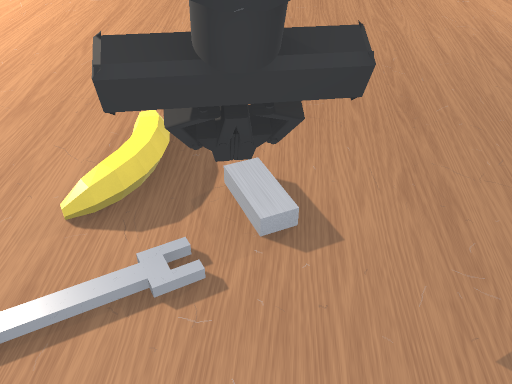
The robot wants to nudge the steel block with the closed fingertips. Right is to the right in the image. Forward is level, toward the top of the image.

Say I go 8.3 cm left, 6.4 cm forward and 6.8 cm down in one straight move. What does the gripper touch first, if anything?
The banana
